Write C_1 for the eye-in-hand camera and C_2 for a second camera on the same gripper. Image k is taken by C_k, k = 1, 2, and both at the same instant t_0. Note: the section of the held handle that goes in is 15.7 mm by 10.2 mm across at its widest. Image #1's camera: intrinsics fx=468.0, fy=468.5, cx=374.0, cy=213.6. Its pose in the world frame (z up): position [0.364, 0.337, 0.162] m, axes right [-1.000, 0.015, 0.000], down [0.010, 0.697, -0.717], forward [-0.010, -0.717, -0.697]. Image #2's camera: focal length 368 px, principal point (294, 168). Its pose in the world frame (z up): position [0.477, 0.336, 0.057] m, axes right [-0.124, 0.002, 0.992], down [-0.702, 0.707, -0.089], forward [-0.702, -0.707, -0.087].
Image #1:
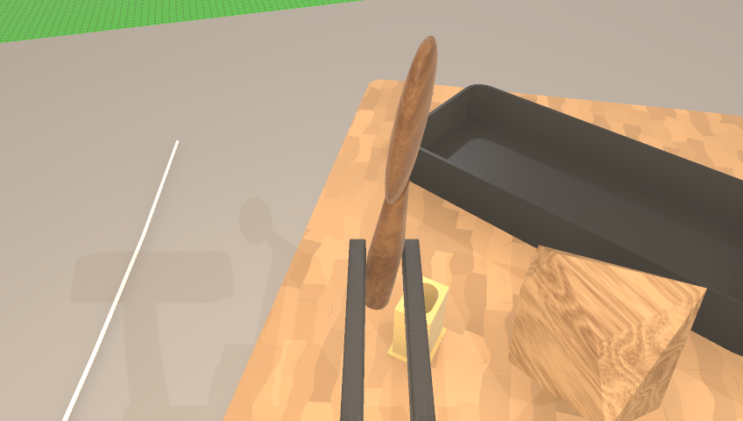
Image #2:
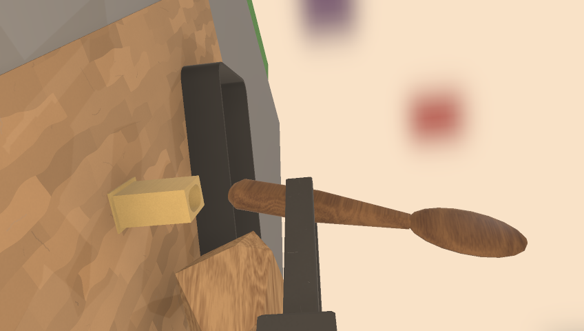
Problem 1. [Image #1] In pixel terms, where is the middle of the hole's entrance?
(422, 298)
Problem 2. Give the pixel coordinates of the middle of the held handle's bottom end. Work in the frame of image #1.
(377, 294)
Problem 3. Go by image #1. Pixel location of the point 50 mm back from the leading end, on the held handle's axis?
(389, 230)
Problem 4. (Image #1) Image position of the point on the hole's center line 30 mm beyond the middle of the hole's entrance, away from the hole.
(427, 254)
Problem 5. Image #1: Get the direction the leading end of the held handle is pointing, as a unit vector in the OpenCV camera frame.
[-0.07, 0.51, 0.86]
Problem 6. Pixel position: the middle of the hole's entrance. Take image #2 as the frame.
(195, 197)
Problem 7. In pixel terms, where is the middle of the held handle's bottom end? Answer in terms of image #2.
(232, 192)
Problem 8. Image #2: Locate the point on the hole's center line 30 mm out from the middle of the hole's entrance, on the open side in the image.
(252, 193)
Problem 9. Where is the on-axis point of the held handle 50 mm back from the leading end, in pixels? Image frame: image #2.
(347, 211)
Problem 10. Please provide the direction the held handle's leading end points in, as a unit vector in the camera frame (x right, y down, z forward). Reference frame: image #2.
[-0.97, -0.14, 0.22]
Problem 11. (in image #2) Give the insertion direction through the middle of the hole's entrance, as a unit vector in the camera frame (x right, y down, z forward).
[-0.99, 0.09, 0.09]
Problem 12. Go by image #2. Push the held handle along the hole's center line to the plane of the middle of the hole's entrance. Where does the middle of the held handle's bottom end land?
(172, 197)
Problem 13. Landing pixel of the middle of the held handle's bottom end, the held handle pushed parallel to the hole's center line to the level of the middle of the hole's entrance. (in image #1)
(377, 332)
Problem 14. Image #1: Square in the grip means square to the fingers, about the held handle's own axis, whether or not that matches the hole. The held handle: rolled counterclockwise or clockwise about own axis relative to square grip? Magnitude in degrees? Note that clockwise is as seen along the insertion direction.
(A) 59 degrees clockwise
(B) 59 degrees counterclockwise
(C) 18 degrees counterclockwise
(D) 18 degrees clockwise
D
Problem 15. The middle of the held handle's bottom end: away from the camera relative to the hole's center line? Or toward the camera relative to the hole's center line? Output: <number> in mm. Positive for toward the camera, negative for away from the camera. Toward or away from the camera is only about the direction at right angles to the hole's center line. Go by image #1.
19.3
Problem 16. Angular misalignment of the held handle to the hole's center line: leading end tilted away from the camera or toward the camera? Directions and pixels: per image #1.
Away
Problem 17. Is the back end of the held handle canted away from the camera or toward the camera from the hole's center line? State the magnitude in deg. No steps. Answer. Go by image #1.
Toward, 14 degrees
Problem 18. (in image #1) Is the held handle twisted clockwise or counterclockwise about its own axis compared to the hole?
Counterclockwise
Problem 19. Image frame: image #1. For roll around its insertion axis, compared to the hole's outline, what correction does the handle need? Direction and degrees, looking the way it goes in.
Clockwise 11°
